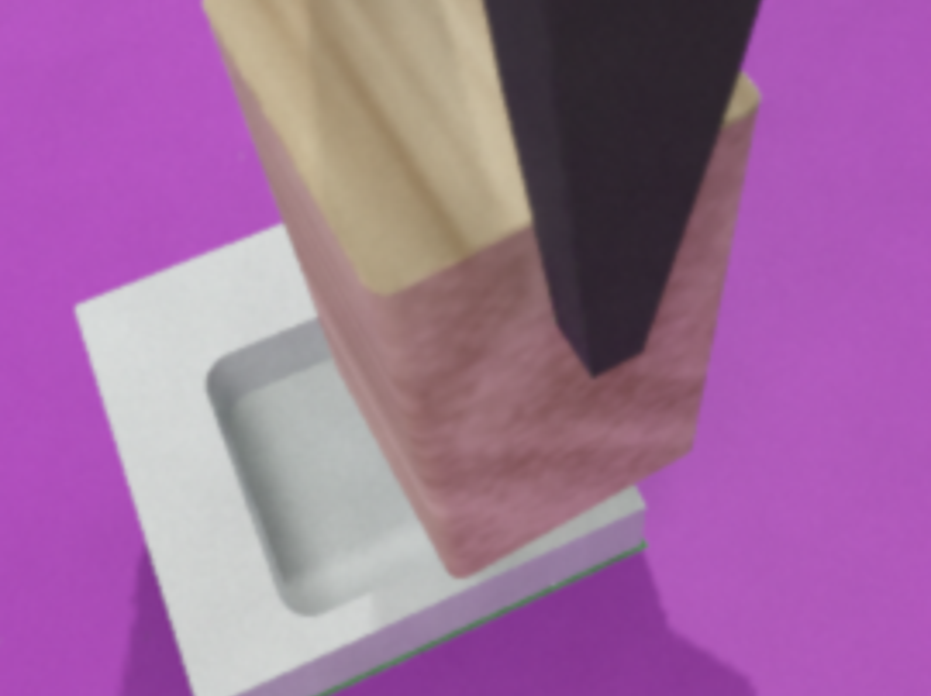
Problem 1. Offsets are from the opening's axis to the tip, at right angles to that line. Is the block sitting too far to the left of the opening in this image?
No

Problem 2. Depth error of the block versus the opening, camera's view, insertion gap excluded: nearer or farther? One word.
nearer

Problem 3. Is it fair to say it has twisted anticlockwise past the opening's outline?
Yes

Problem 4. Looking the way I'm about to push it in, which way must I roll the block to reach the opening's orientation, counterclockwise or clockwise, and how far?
Clockwise, 5°.
